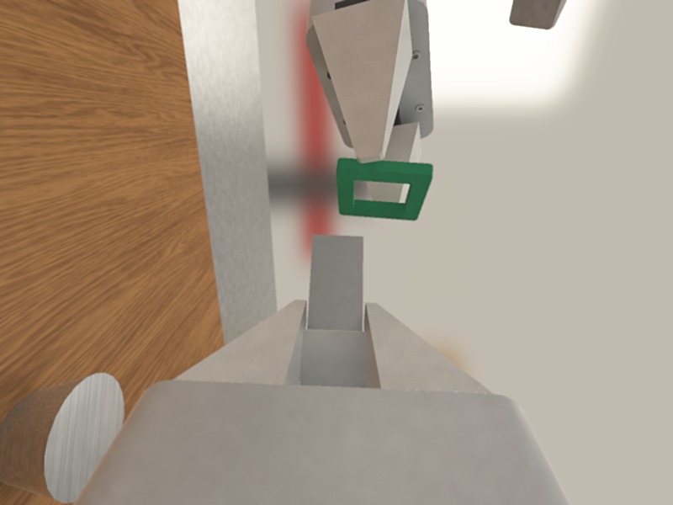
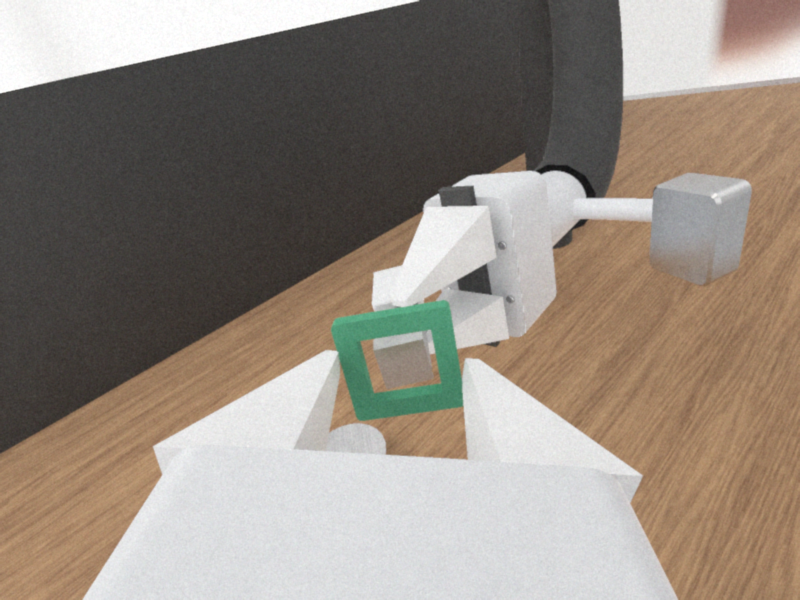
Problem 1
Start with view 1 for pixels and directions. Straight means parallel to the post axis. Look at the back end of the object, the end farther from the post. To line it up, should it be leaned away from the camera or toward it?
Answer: Toward it

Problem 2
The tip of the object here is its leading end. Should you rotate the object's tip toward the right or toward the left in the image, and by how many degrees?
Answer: Toward the right, 4°

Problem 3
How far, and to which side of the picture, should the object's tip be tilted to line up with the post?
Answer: 4° to the right

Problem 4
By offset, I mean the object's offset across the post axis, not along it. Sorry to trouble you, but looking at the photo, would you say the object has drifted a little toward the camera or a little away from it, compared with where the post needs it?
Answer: toward

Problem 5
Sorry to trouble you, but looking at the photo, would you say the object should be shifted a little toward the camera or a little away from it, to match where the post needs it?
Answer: away

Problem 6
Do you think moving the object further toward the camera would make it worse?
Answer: Yes

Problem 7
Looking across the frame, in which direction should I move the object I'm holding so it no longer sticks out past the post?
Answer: To the left.

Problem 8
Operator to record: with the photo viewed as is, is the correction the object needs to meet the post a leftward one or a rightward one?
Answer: Leftward

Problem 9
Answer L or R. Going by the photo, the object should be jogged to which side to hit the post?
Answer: L
